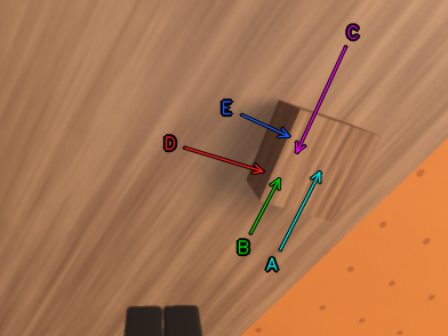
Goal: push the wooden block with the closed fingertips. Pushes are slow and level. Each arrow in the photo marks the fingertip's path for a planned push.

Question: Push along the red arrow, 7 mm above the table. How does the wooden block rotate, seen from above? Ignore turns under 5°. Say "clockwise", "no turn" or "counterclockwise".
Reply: counterclockwise
